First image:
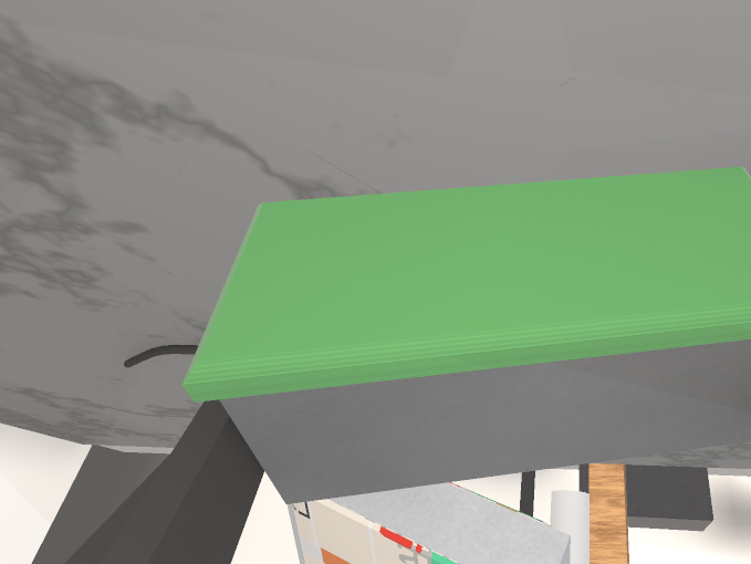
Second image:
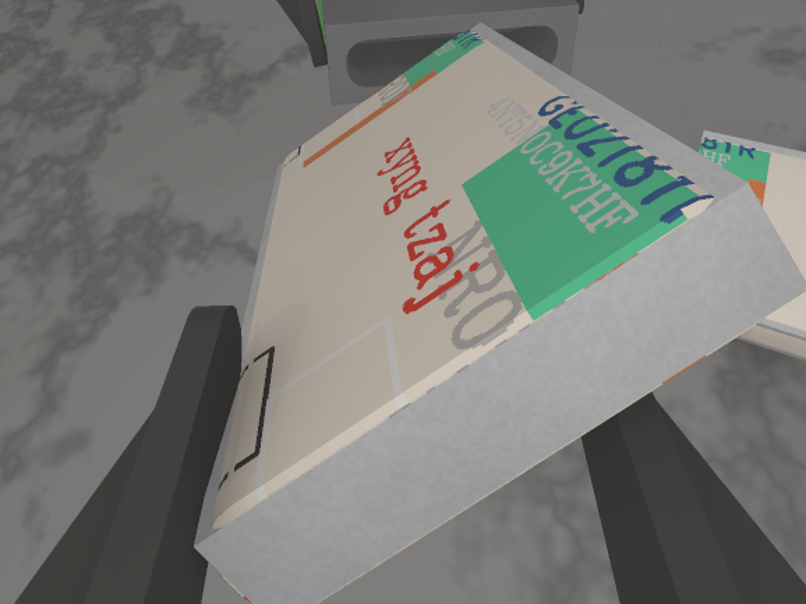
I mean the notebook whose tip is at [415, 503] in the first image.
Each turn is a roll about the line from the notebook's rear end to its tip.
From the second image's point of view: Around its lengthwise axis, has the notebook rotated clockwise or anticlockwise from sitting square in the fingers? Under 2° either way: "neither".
Anticlockwise
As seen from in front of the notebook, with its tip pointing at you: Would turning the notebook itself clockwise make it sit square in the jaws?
No
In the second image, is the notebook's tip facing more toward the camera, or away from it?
Away
